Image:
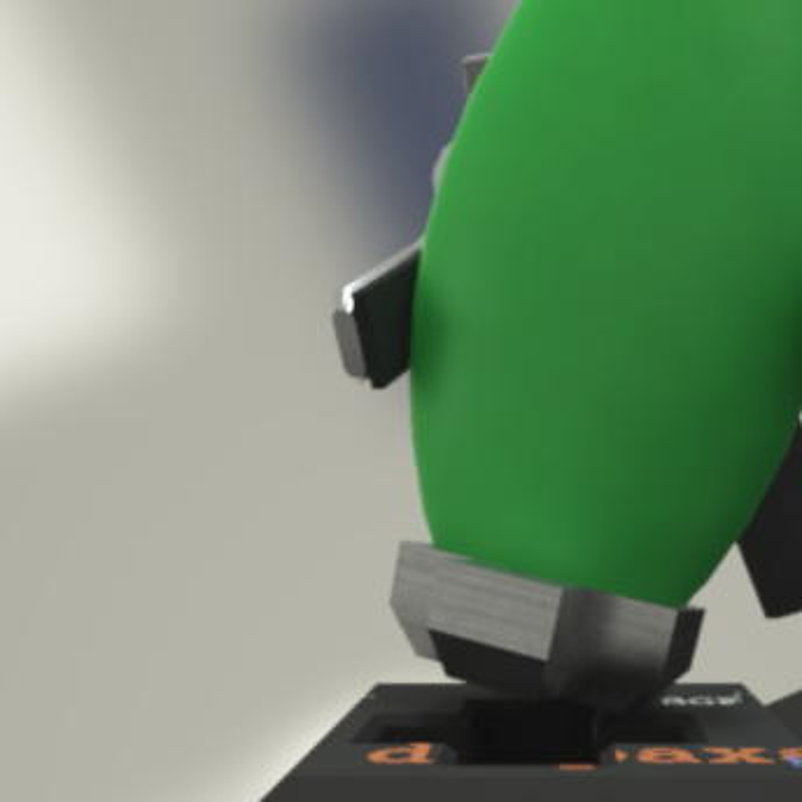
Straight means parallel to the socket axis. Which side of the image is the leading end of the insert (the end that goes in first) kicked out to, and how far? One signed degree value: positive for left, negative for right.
12°
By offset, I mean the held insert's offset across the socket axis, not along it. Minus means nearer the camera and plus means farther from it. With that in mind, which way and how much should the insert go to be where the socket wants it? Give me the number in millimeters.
-9.8 mm
